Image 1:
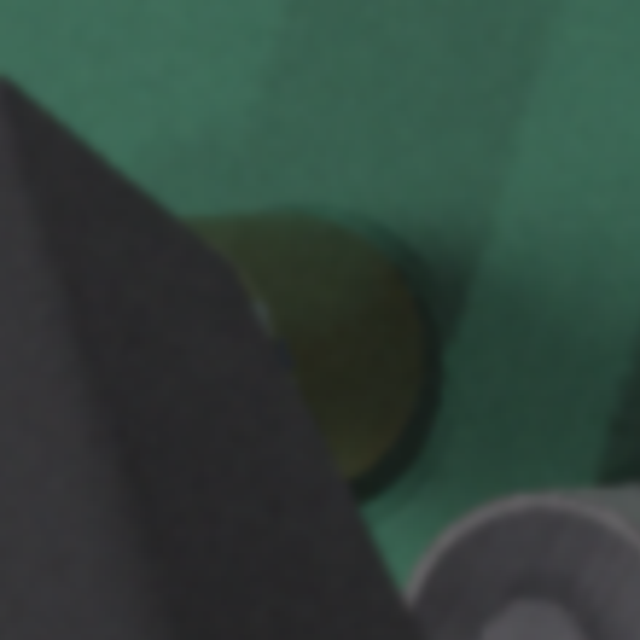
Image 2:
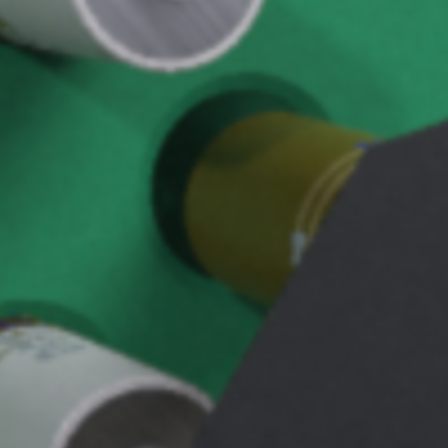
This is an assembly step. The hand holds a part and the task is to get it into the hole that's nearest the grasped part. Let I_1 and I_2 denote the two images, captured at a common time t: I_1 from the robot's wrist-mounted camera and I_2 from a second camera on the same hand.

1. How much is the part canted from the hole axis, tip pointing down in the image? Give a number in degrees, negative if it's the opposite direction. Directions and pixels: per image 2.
-1
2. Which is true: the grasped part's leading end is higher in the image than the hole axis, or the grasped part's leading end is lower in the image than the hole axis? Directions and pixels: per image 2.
Lower
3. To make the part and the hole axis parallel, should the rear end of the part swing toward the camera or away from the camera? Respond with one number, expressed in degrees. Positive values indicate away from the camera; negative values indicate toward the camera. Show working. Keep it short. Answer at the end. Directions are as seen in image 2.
If it were straight, the part would be seen about 27° from end-on
It's seen about 24° from end-on
Its rear end leans 27 - 24 = 3° toward the camera, so its tip points away from the camera
Answer: 3
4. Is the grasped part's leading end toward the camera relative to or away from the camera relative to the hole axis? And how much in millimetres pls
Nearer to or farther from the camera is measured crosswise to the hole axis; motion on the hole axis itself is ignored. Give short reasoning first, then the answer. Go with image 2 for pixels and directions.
Image 2: tip at [272, 205], hole at [245, 187]
Image 1: tip at [292, 352], hole at [302, 373]
Let g be the gap along the axis, d the offset away from image 2's camera, and s the offset downward in image 2
s ≈ 0.8 mm
In image 2 it looks 2.3 mm out along the axis: 0.44 g + 0.9 d = 2.3
In image 1 it looks -1.1 mm across the axis (down is positive): -1.0 d - 0.03 s = -1.1
Solving: g = 3.0 mm, d = 1.1 mm
Answer: Away, 1.1 mm
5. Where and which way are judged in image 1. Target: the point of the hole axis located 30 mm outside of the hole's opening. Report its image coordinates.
[50, 371]
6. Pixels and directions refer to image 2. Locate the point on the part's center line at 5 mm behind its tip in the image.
[298, 214]
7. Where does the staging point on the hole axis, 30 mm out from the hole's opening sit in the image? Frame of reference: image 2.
[435, 239]
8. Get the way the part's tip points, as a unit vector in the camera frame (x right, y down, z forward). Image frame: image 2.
[-0.49, -0.17, 0.86]
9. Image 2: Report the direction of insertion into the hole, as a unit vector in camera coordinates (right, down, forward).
[-0.53, -0.15, 0.83]
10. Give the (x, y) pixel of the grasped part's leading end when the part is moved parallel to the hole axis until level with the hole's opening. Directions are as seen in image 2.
[254, 200]
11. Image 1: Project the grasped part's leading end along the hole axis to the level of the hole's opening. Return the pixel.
[315, 353]
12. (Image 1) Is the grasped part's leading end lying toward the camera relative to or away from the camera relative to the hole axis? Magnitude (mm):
Toward, 0.7 mm
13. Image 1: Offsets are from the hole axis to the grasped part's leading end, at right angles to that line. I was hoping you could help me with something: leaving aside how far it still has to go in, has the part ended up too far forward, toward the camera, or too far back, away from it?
forward
